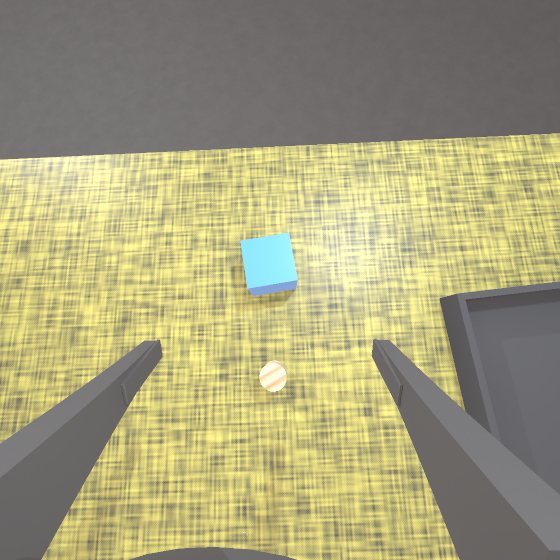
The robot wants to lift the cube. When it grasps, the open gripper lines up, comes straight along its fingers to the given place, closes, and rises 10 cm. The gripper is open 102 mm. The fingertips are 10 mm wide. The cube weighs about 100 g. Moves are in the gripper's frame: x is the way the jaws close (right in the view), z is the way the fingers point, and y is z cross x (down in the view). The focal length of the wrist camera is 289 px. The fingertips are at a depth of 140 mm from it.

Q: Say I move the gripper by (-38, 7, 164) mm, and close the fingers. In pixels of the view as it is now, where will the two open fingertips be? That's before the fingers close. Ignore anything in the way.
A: (190, 269) and (289, 268)

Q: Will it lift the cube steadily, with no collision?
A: No

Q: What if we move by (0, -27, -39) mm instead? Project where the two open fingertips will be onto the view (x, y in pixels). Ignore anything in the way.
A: (102, 337) and (413, 336)

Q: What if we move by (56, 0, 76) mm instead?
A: (279, 292) and (420, 291)
